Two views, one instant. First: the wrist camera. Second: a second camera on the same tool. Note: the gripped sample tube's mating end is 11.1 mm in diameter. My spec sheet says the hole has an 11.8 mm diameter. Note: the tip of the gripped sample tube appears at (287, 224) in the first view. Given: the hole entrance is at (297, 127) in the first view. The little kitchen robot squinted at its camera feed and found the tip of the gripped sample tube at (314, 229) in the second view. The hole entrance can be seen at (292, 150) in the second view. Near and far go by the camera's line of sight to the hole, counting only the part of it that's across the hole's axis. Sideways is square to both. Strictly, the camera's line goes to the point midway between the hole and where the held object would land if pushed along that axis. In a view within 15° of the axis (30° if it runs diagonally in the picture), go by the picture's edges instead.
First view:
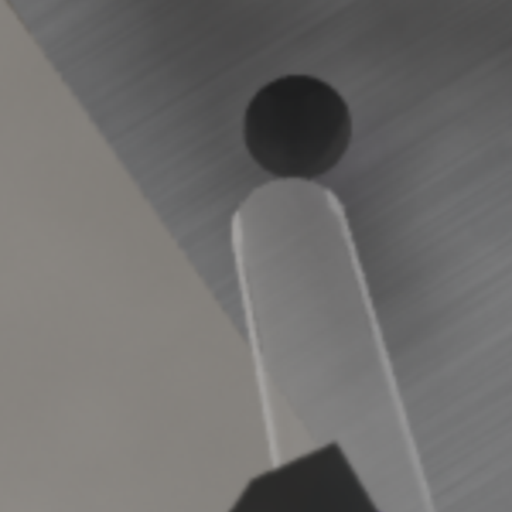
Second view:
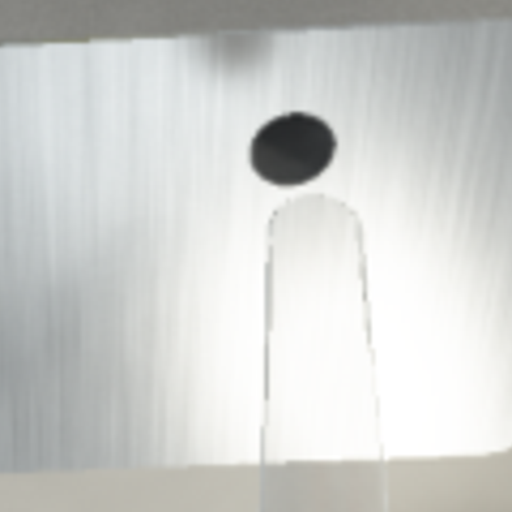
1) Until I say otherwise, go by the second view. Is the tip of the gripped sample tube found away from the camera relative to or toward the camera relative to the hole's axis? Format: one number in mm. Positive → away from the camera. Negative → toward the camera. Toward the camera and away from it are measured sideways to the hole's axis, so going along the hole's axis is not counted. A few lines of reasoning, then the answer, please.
The second view: leading end at (314, 229), hole at (292, 150)
The first view: leading end at (287, 224), hole at (297, 127)
Let g be the gap along the axis, d the offset away from the second view's camera, and s the offset to the right in the second view
s ≈ -1.2 mm
In the second view it looks 9.6 mm out along the axis: 0.57 g + 0.82 d = 9.6
In the first view it looks 9.3 mm out along the axis: 0.23 g - 0.74 d - 0.64 s = 9.3
Solving: g = 23.1 mm, d = -4.4 mm
Answer: -4.4
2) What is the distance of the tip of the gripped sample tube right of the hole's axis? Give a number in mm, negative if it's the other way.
-1.2
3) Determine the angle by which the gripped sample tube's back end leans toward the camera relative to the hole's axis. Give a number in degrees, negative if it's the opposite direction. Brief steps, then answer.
Leading end at (314, 229)
30 mm back along its center line: (319, 399)
If it were straight, that would be at (386, 408)
The difference has a component of 24.9 px toward the camera
At about 7.61 px/mm, that's 24.9 / 7.61 = 3.3 mm
Its back end leans asin(3.3 / 30) = 6° that way, so its leading end points away from the camera
Answer: 6
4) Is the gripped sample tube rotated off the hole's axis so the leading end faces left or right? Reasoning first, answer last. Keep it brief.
Leading end at (314, 229)
30 mm back along its center line: (319, 399)
If it were straight, that would be at (386, 408)
The difference has a component of 58.4 px left
At about 10.36 px/mm, that's 58.4 / 10.36 = 5.6 mm
Its back end leans asin(5.6 / 30) = 11° that way, so its leading end points right
Answer: Right
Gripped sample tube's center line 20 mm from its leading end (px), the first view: (313, 329)
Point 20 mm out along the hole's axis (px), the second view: (328, 237)
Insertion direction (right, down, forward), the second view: [-0.01, -0.49, 0.87]
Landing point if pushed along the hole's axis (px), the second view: (273, 128)
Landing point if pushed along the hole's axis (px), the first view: (283, 165)
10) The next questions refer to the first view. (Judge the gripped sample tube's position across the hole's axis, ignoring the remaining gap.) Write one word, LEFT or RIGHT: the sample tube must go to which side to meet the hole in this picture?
RIGHT
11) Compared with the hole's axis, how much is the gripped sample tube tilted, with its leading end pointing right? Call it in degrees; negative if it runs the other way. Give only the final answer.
-5
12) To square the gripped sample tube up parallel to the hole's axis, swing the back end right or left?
Left
